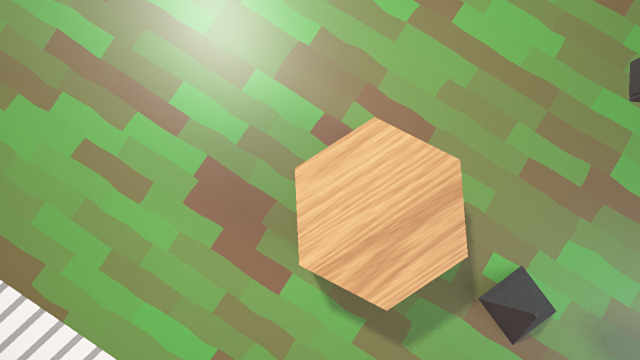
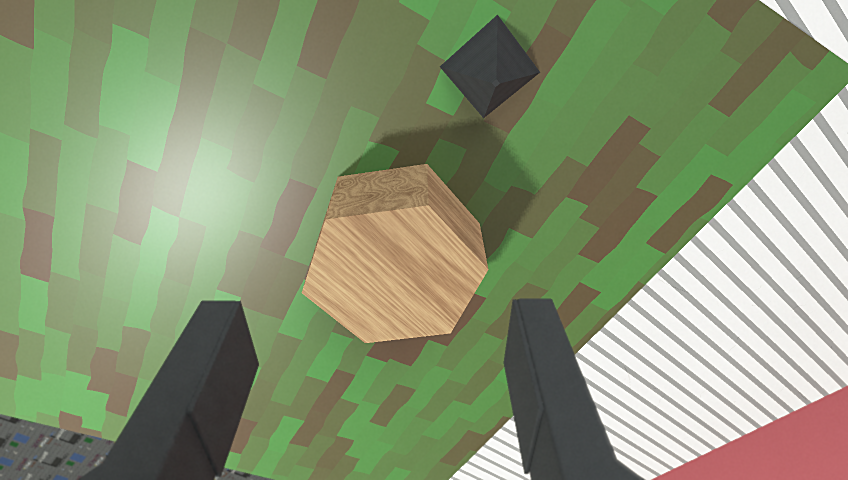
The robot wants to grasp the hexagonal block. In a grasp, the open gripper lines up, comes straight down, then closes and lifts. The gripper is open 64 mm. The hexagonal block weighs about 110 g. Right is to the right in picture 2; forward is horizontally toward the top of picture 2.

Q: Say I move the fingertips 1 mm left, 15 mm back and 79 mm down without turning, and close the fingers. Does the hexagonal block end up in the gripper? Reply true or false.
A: false

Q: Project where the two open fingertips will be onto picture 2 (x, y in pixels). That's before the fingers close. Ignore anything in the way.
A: (311, 214) and (471, 214)

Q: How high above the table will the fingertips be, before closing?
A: 41 mm

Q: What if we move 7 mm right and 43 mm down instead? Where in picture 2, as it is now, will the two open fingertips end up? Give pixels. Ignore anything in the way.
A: (310, 235) and (509, 234)

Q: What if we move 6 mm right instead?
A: (275, 333) and (531, 332)

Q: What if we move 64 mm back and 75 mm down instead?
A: (326, 312) and (468, 311)

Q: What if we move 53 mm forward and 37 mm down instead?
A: (248, 72) and (506, 72)

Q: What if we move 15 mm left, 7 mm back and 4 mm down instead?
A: (203, 343) and (446, 341)
